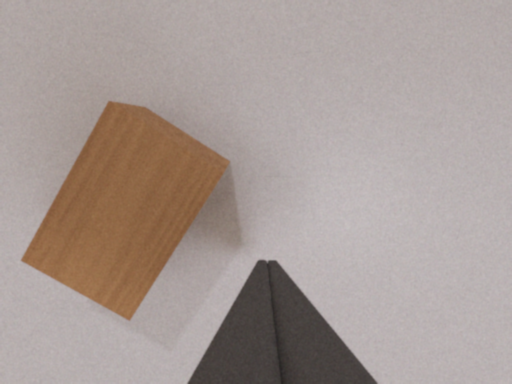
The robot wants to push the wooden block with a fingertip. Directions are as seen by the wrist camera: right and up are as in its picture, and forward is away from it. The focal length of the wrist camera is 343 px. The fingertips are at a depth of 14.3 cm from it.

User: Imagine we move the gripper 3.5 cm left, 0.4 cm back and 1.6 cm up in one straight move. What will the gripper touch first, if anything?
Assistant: The wooden block

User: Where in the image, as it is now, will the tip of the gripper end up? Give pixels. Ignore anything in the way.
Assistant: (181, 238)

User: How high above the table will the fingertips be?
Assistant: 3.1 cm
